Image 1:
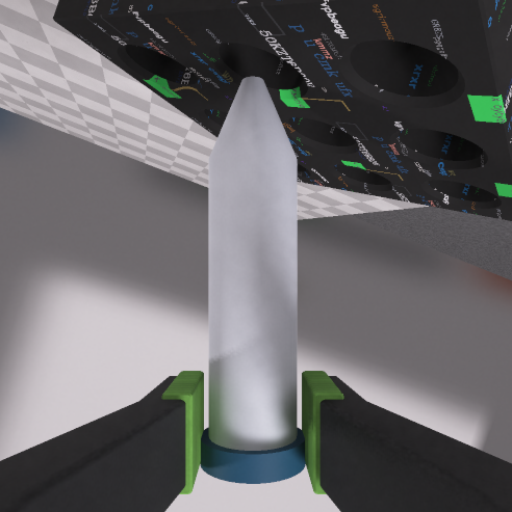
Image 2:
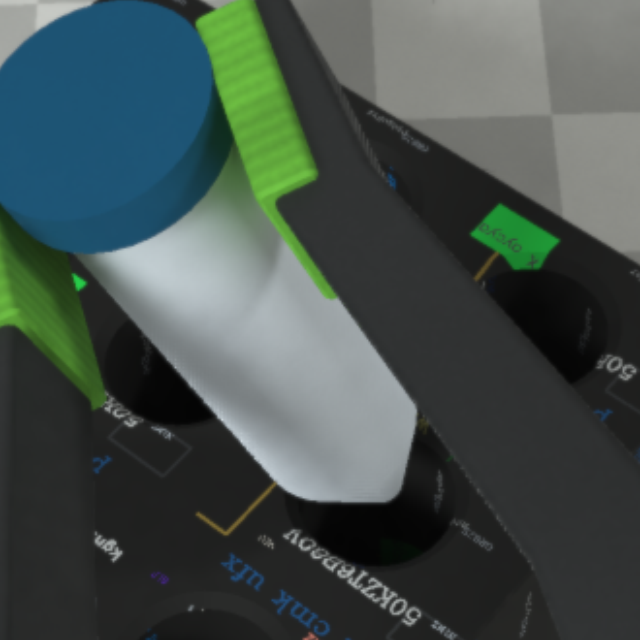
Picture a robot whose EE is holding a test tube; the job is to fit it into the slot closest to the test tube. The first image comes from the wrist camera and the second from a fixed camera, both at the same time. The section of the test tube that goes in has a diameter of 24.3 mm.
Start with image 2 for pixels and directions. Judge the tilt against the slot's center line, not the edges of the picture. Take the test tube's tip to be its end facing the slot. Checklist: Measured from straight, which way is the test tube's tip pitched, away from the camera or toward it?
The tip is pitched 6° away from the camera.
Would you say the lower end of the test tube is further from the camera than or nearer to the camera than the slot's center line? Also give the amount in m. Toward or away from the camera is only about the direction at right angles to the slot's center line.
0.001 m nearer
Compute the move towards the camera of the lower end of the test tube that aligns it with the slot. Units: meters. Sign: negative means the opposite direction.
-0.001
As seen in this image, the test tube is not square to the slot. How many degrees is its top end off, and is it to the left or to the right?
18 degrees, to the left
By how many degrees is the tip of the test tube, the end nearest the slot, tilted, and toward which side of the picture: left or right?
18° to the right
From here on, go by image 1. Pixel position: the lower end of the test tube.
(252, 81)
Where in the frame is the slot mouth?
(258, 73)
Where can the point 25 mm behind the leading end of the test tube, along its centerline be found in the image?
(252, 171)
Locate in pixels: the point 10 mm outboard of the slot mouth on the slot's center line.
(247, 107)
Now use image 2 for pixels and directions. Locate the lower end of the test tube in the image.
(383, 484)
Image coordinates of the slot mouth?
(377, 490)
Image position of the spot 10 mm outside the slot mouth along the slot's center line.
(376, 456)
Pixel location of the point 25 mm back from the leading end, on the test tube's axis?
(329, 414)
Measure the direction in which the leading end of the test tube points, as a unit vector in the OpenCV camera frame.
[0.31, 0.45, 0.84]
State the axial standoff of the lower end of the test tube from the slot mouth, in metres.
0.003
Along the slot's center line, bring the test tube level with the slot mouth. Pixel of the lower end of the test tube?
(383, 493)
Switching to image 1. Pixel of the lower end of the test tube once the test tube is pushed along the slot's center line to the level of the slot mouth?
(256, 71)
